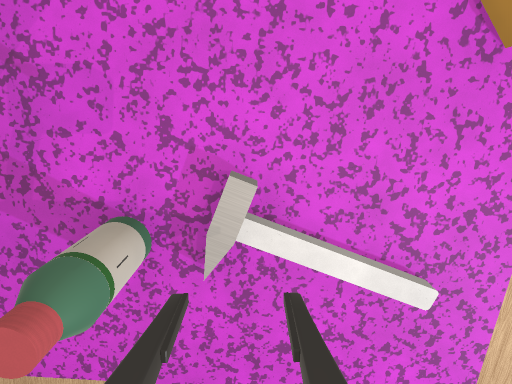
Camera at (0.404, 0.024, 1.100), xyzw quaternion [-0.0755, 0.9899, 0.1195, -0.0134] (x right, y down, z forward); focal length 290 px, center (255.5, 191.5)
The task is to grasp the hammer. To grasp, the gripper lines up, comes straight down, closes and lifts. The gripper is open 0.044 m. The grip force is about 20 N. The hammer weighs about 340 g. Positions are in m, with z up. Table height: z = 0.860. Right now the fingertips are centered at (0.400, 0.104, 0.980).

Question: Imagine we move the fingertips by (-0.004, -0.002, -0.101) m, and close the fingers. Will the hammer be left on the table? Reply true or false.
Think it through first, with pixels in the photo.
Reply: Open fingertips: (221, 221) and (276, 221)
Their height above the table: 0.019 m
Way in: a finger hits the hammer at (220, 226).
Answer: true

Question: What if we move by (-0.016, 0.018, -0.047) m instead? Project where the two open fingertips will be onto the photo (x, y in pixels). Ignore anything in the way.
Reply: (226, 282) and (295, 282)

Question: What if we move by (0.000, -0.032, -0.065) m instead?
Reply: (214, 196) and (282, 196)

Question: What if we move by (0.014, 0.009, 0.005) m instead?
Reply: (154, 317) and (251, 317)

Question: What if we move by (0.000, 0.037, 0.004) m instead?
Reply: (180, 369) and (271, 368)
